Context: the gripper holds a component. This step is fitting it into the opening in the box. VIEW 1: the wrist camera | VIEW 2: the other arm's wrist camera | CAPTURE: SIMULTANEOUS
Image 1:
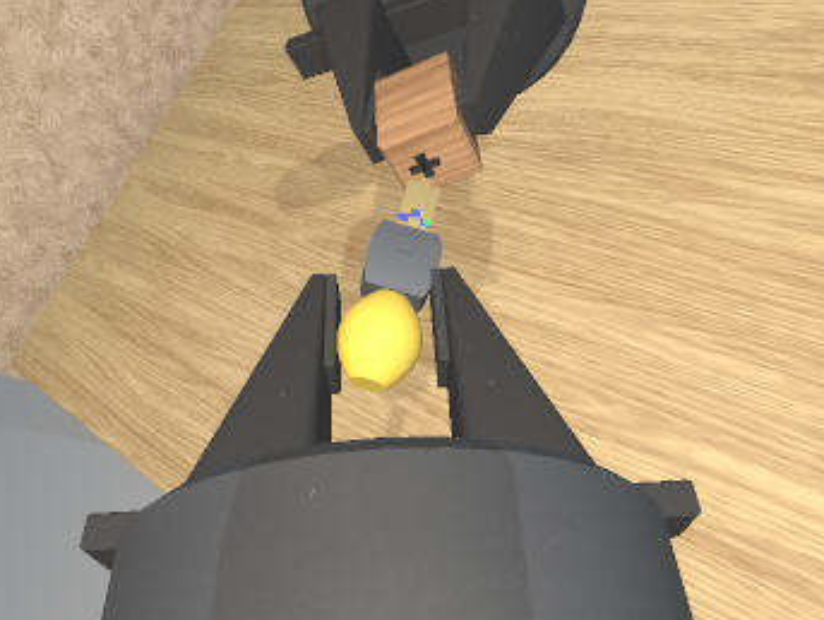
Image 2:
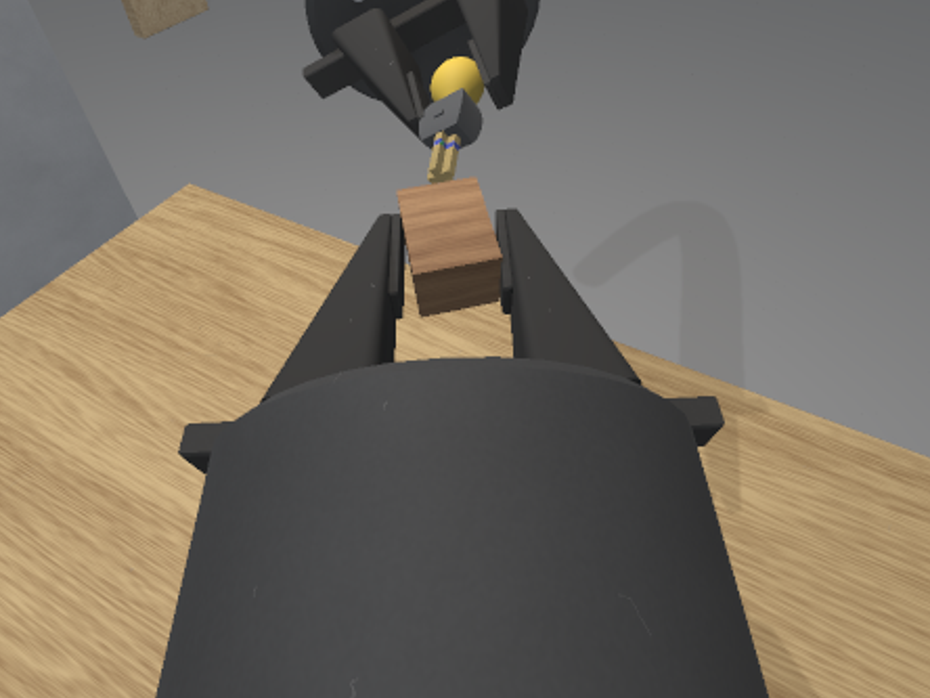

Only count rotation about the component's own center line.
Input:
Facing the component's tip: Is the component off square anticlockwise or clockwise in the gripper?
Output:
Anticlockwise
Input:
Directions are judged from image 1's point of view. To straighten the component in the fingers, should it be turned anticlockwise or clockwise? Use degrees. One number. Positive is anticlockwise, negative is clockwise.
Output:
10
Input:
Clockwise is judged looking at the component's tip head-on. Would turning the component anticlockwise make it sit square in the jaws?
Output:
No
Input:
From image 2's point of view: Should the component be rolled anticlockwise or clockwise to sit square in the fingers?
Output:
Clockwise
